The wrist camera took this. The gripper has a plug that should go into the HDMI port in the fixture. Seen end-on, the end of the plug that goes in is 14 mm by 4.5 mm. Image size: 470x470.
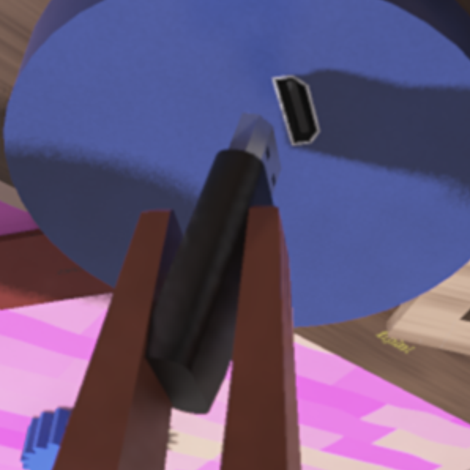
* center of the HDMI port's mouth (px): (298,110)
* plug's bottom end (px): (264,144)
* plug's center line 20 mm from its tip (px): (227,246)
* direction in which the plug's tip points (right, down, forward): [0.20, -0.84, 0.51]
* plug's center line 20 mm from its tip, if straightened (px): (258,243)
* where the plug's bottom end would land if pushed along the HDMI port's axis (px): (266,105)
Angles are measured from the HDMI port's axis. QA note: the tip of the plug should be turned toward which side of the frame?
Left
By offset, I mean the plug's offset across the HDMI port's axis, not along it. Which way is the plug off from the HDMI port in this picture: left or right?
left
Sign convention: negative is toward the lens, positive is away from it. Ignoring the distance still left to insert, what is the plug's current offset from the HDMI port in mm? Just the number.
-1
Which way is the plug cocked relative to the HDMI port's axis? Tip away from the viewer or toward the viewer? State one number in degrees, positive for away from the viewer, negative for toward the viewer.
-5
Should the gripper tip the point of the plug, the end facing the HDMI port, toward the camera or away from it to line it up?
Away from it
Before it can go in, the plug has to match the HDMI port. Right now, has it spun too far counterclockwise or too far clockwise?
clockwise
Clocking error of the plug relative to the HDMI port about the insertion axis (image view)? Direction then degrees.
CW 6 deg
